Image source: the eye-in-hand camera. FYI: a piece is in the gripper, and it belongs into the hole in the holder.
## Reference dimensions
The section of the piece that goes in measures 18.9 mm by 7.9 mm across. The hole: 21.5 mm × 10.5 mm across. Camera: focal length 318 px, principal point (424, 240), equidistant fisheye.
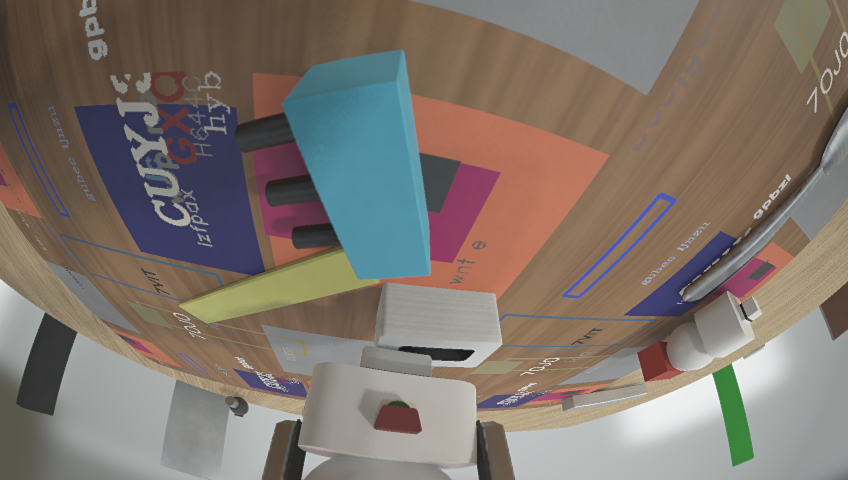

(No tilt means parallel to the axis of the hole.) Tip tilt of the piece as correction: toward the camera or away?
As correction, the tip should be tilted 5° toward the camera.
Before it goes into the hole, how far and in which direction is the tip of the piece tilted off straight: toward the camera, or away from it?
5° away from the camera
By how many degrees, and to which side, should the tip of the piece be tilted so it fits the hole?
3° to the left
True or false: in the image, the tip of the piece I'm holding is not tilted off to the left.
True
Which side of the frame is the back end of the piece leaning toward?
Left
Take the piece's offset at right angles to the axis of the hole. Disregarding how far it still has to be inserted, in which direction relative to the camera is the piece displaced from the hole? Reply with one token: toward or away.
toward
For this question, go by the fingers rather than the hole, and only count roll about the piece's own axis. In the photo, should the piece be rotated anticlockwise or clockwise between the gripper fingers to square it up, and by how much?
It should be rotated 13° anticlockwise between the fingers.
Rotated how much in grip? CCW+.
-13°
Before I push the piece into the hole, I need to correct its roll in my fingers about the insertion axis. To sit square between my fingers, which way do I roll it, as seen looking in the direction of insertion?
Counterclockwise
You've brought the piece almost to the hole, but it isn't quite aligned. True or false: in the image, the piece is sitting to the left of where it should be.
True
